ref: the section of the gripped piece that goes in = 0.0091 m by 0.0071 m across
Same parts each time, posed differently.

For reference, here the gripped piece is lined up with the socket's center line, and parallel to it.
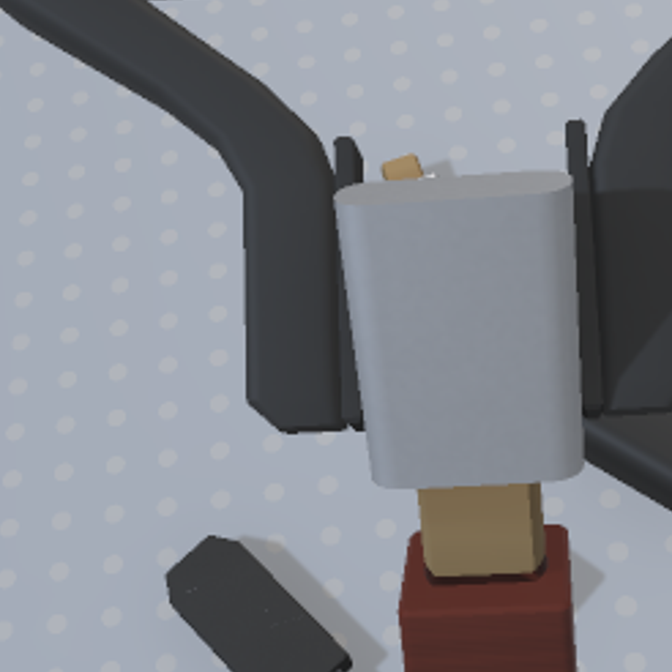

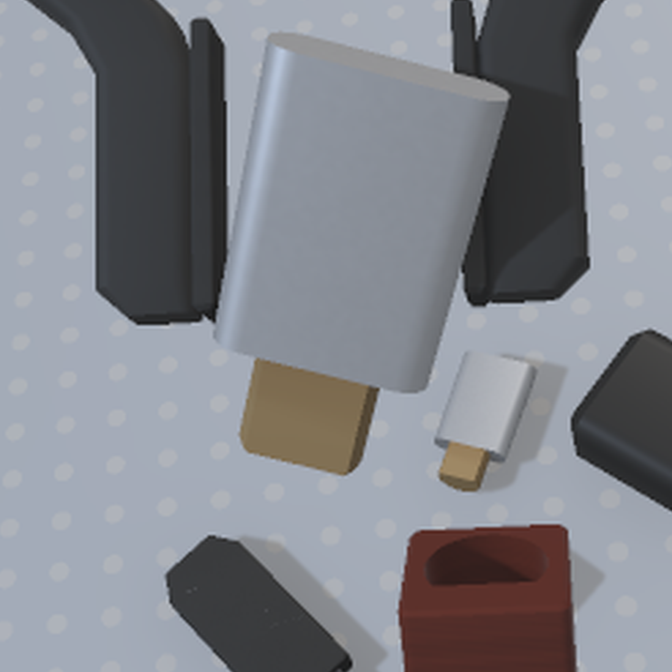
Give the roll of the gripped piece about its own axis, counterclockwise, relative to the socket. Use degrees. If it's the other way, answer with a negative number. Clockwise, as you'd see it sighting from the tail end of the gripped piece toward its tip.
0
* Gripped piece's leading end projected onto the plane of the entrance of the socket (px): x=317, y=580
